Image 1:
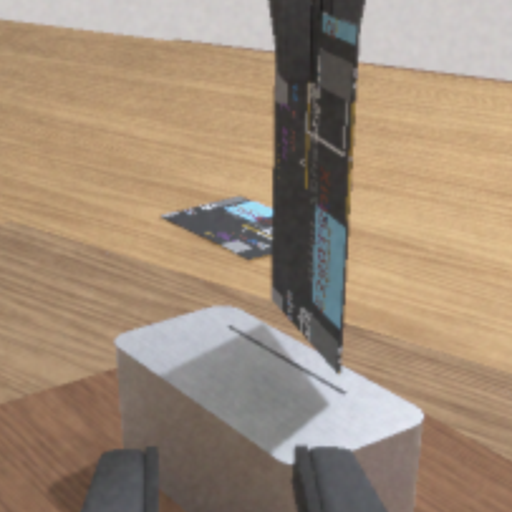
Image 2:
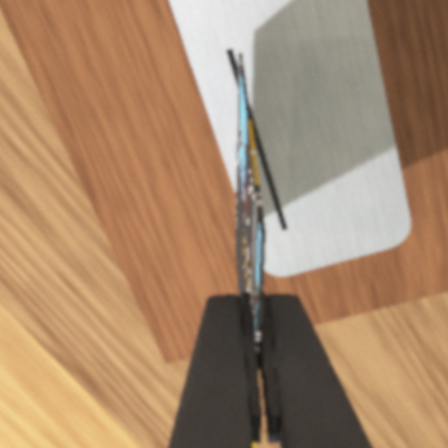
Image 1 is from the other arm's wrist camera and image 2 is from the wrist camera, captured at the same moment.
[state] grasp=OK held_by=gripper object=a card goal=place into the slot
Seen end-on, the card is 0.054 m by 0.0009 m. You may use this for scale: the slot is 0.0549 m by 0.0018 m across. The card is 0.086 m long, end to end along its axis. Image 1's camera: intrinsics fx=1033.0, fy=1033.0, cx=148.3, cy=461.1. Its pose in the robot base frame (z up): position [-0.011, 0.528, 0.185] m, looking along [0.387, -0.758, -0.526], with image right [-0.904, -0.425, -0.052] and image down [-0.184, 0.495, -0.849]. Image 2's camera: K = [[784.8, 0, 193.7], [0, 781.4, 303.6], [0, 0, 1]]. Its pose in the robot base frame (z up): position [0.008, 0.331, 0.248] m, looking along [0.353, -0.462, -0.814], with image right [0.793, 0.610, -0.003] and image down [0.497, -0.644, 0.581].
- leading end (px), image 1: [303, 334]
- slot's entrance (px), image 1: [283, 357]
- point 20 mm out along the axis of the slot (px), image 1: [284, 292]
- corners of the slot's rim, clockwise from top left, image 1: [227, 327], [232, 326], [346, 392], [341, 394]
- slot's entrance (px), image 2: [259, 146]
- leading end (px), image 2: [238, 155]
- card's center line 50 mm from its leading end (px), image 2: [247, 257]
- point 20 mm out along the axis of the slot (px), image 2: [264, 179]
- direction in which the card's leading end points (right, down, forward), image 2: [0.01, -0.58, 0.81]
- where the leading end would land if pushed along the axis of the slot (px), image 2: [237, 145]
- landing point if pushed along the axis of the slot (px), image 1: [302, 355]

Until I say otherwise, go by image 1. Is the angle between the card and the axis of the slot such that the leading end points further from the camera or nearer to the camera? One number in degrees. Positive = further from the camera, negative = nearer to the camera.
-0.2

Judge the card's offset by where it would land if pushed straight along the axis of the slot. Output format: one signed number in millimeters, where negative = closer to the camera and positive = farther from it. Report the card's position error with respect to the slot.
2

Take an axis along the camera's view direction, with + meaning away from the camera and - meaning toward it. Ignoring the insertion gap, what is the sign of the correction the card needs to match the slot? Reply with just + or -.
-

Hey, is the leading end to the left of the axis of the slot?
no

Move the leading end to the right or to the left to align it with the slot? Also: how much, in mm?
left, 6 mm

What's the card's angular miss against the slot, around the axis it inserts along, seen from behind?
17.8 degrees clockwise

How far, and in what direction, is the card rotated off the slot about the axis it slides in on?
17.8 degrees clockwise
